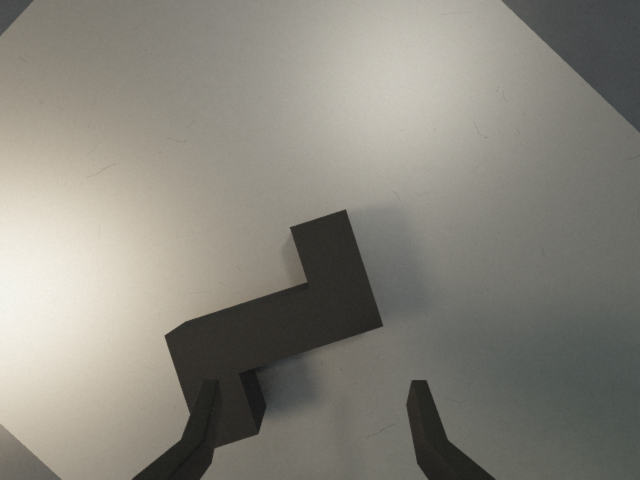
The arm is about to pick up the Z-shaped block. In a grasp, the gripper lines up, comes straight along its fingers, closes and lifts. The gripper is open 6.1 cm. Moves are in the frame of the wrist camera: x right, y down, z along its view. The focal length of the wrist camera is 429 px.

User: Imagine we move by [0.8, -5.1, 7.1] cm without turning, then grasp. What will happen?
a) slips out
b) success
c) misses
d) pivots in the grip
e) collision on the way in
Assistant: b
